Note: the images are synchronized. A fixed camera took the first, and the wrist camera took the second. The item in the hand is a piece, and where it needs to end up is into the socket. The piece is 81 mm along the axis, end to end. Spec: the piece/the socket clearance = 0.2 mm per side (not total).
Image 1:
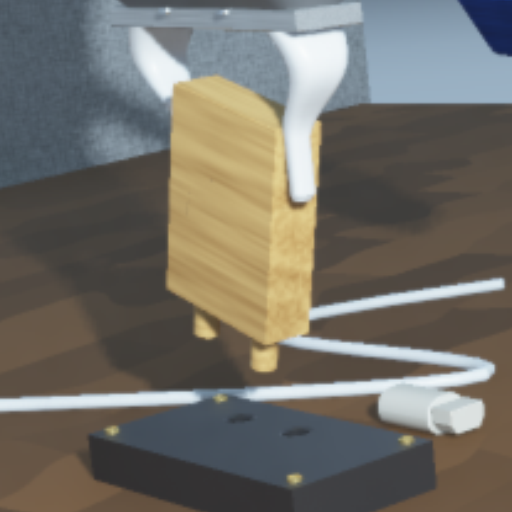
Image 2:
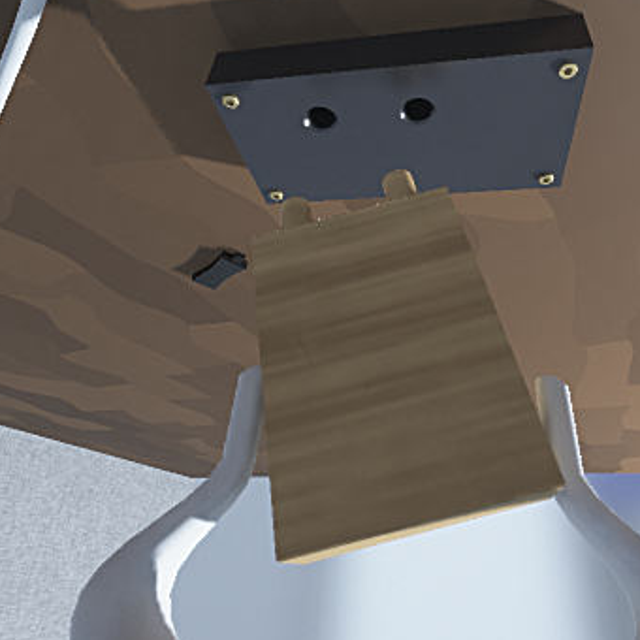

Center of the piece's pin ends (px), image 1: (234, 350)
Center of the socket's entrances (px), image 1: (267, 424)
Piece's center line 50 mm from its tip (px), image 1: (241, 199)
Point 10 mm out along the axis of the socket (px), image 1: (263, 393)
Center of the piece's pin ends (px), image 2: (345, 192)
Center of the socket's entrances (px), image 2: (368, 115)
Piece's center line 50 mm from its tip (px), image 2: (386, 364)
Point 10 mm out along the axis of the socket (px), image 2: (366, 140)
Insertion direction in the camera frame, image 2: [0.05, -0.82, 0.57]
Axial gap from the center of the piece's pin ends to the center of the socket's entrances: 24.3 mm
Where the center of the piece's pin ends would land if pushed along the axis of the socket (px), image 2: (352, 129)
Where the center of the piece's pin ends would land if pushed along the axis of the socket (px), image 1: (243, 425)
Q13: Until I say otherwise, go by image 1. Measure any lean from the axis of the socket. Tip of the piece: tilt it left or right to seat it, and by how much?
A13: Right by 8.1°
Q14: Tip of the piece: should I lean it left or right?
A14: Right.
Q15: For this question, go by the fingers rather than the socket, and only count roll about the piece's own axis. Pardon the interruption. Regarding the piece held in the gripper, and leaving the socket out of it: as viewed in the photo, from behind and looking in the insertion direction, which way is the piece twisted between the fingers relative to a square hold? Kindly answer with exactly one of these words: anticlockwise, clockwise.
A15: anticlockwise
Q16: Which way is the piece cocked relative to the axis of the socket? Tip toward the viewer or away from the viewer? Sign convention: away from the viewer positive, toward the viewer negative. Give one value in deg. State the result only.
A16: +12.5
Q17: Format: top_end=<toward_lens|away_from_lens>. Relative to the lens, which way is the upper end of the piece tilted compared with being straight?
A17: top_end=toward_lens
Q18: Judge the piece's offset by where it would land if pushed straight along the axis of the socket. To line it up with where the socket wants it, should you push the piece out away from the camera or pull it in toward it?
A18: Pull in
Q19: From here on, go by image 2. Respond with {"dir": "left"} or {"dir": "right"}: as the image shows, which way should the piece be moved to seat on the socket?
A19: {"dir": "right"}
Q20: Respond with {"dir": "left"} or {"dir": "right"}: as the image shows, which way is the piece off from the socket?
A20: {"dir": "left"}
